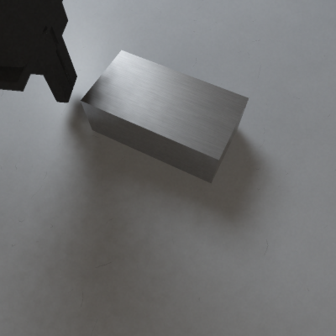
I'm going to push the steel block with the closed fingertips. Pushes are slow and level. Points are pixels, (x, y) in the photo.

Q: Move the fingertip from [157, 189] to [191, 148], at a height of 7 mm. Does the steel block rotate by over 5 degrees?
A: Yes
